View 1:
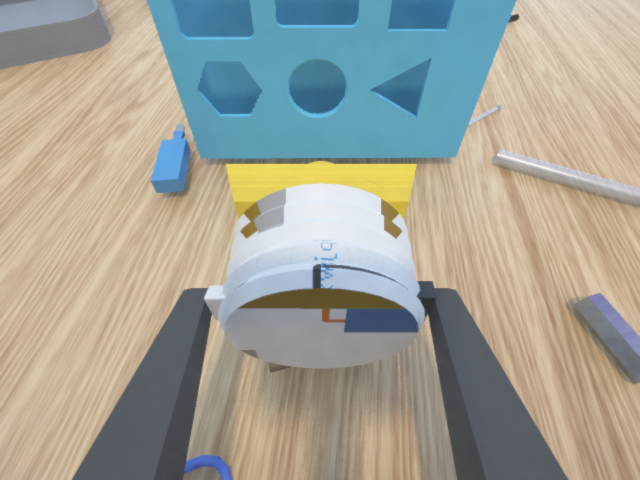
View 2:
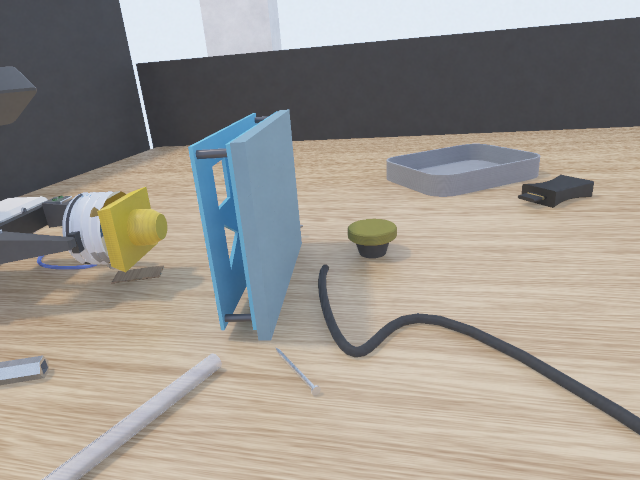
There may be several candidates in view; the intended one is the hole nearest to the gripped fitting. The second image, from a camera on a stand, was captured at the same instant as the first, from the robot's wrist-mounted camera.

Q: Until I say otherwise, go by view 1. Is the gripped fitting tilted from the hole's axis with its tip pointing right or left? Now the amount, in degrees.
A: 0°
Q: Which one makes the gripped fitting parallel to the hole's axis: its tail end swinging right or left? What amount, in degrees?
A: 0°
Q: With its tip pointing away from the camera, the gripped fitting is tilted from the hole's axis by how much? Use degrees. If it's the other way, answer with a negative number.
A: +1
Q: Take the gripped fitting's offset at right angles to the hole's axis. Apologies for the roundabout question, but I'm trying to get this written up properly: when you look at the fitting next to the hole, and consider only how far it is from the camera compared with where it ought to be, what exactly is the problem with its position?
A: It's too far from the camera
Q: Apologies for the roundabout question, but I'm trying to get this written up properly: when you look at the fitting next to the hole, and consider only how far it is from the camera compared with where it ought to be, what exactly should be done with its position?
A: Move it closer to the camera
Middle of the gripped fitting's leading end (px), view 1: [320, 181]
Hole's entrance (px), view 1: [317, 90]
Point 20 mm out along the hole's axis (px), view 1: [317, 112]
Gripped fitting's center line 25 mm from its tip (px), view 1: [321, 228]
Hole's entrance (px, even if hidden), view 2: [243, 219]
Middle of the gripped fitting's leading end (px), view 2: [161, 226]
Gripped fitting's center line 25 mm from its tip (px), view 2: [131, 227]
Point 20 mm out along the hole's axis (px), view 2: [218, 221]
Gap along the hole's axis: 66.2 mm
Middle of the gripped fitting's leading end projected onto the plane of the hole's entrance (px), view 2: [243, 223]
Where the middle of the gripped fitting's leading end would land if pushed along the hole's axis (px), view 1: [319, 94]
